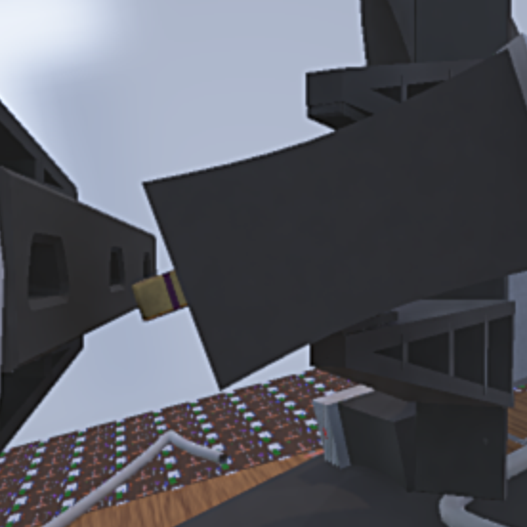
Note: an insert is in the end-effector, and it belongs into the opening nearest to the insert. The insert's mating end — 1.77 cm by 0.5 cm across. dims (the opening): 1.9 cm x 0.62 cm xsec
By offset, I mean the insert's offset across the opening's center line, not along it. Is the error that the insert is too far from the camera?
Yes
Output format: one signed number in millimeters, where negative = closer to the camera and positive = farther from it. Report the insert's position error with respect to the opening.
16
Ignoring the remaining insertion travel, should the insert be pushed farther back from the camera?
No.
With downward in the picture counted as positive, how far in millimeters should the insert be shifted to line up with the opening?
-4 mm
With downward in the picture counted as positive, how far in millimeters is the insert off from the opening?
+4 mm
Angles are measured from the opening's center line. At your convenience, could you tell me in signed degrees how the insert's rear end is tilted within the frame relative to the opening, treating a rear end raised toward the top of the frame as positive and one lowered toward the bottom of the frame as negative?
+19°
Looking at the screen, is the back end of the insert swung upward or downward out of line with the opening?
upward
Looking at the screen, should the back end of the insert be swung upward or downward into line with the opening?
downward
